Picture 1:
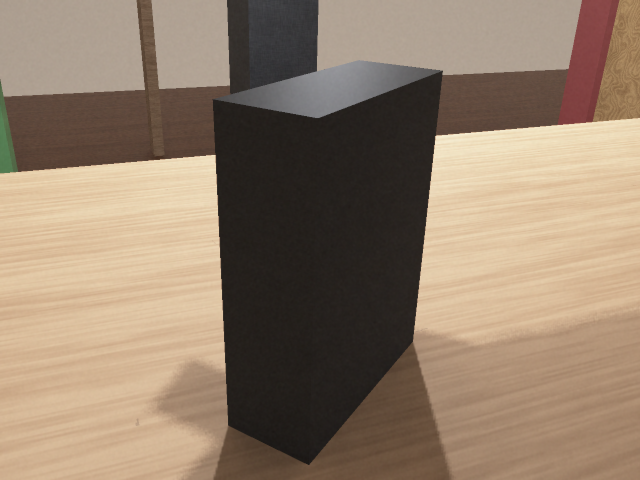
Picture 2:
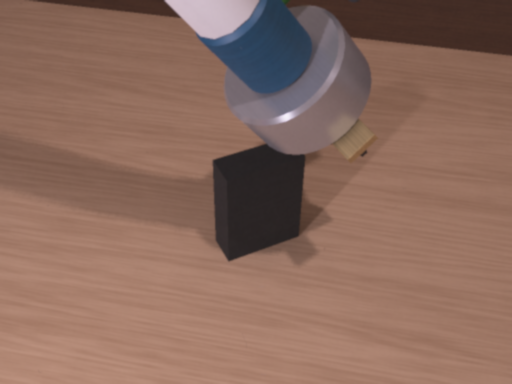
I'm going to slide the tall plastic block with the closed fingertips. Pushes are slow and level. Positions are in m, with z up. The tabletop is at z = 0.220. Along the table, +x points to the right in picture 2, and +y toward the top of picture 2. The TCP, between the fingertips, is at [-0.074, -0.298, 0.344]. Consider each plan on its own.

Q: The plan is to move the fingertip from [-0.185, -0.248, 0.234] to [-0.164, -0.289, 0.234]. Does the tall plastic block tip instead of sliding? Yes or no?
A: No

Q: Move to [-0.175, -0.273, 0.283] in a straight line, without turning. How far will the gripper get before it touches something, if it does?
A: About 0.060 m

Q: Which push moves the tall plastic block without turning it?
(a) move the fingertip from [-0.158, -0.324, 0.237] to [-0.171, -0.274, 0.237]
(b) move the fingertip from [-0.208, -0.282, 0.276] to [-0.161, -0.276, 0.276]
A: (b)

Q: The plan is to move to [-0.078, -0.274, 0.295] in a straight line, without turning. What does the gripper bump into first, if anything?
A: Nothing

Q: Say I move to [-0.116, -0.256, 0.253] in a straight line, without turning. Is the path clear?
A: No

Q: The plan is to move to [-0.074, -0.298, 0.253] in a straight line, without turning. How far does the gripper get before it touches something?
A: About 0.080 m
